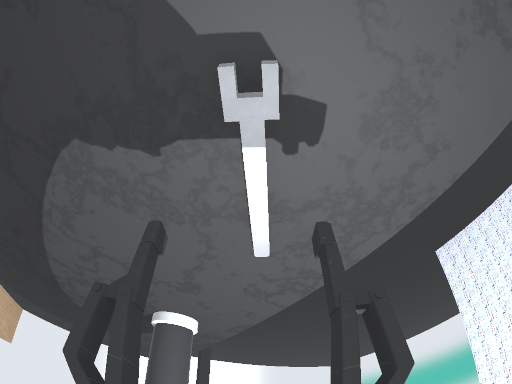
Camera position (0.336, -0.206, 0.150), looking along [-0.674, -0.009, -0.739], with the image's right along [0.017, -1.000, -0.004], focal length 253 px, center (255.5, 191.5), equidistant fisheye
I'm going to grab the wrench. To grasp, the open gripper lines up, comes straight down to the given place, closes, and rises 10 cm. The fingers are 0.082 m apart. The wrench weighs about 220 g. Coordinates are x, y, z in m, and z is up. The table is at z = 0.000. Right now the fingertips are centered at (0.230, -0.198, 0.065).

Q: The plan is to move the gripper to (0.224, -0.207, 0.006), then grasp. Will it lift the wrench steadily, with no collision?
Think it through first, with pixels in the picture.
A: Open fingertips: (199, 172) and (311, 173)
Their height above the table: 0.006 m
Way in: clear.
The fingers overlap it by 0.003 m from their tips.
Width at the pads: 0.015 m
Once gripped, the pads press on it head-on.
Weight: about 220 g
Center of mass: (256, 176), 0.005 m horizontally from the middle of where it's gripped
The pads can hold that.
Answer: Yes
